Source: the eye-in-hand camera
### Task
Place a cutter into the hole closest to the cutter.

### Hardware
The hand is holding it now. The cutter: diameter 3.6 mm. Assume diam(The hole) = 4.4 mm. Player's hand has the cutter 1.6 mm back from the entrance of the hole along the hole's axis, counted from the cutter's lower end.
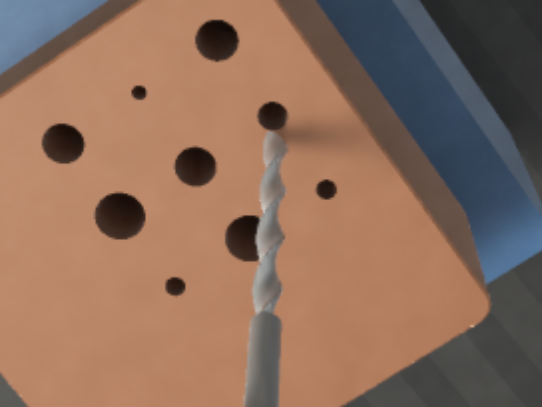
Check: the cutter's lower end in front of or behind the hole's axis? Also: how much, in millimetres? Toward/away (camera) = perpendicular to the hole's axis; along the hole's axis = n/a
behind, 2.8 mm
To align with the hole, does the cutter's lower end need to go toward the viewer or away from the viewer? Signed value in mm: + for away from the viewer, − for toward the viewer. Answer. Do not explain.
-2.8
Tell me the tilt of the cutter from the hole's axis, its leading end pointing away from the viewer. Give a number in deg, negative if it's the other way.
-15
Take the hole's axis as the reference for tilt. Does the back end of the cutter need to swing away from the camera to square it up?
No
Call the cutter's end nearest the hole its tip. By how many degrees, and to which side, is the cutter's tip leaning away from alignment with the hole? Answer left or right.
3 degrees, left
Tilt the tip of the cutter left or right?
Right
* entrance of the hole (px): [272, 116]
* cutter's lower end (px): [276, 139]
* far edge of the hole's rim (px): [270, 130]
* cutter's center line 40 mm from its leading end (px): [264, 357]
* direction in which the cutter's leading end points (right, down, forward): [-0.01, -0.47, 0.88]
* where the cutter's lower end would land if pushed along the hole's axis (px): [276, 135]
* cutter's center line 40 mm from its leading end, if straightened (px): [257, 275]
